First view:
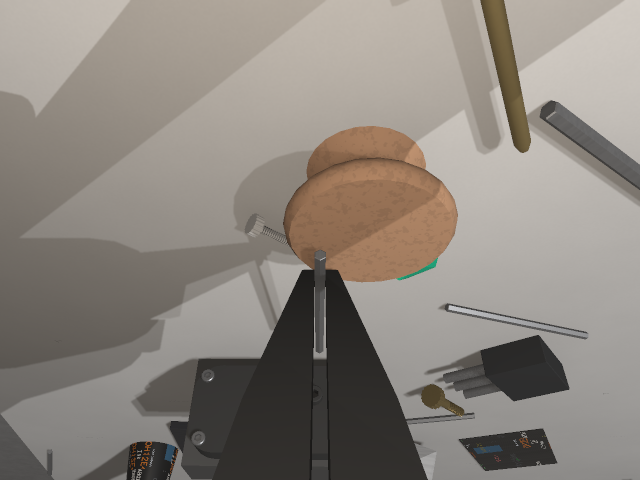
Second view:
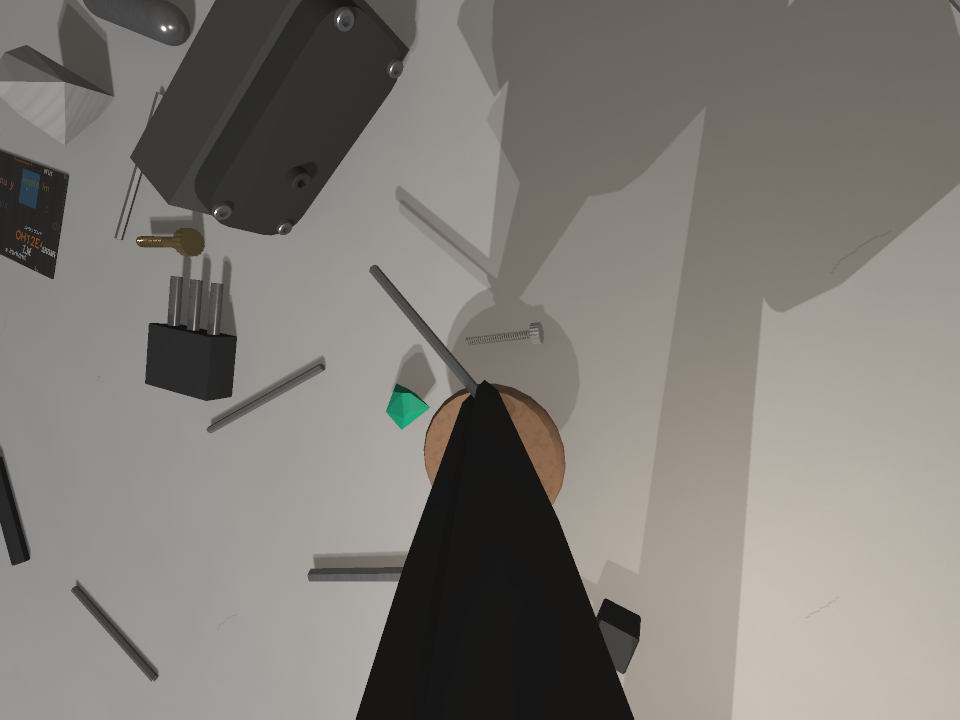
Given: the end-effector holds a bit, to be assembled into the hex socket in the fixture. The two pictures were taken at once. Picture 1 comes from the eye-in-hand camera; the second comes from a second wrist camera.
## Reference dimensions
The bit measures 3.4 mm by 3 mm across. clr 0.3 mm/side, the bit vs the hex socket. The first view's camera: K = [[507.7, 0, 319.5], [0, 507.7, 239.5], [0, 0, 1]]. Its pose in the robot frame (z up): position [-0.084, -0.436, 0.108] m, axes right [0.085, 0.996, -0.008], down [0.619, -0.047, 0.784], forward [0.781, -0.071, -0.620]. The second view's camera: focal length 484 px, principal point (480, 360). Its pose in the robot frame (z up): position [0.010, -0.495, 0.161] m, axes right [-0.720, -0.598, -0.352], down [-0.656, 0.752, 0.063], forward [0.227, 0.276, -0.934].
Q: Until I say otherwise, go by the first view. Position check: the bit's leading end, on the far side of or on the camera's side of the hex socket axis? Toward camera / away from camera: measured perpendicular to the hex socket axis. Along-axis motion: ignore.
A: far side
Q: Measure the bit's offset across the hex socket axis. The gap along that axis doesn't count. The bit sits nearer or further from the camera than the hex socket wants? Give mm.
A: Further, 1.2 mm.
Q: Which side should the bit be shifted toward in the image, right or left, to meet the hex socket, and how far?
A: Left, 2.5 mm
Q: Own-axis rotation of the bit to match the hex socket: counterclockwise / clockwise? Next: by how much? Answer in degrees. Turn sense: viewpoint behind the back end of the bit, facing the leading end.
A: Unclear from this view: somewhere between 28° clockwise and 3° counterclockwise. A closer look or another angle would help.
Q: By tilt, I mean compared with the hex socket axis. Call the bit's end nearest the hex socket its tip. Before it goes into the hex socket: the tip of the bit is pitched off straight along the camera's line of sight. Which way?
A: Away from the lens
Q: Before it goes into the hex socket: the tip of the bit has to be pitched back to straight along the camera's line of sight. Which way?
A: Toward the lens
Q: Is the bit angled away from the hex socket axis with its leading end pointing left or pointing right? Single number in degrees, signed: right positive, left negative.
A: 0
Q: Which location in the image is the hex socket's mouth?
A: (313, 393)
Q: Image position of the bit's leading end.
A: (319, 349)
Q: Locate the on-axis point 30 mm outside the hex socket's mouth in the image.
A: (313, 363)
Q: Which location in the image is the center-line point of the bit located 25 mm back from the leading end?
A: (319, 323)
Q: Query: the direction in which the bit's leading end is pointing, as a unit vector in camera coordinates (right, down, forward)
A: [0.00, 0.54, 0.84]
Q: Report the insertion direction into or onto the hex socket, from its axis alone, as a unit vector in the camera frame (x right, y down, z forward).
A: [0.00, 0.62, 0.78]
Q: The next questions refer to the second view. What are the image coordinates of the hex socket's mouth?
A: (302, 183)
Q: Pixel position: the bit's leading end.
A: (372, 268)
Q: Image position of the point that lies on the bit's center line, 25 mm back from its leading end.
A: (416, 320)
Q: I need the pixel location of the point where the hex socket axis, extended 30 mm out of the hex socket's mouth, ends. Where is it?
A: (356, 241)
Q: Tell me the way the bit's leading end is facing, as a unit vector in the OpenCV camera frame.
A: [-0.62, -0.72, 0.30]
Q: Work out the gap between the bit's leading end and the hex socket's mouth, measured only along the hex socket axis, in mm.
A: 40.1
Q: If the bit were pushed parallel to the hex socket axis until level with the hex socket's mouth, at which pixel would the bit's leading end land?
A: (301, 190)
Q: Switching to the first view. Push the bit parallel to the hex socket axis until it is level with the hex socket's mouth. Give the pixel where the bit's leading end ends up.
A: (319, 390)
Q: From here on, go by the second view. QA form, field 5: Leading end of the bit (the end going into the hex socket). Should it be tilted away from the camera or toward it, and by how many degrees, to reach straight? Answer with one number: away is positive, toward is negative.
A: -5°
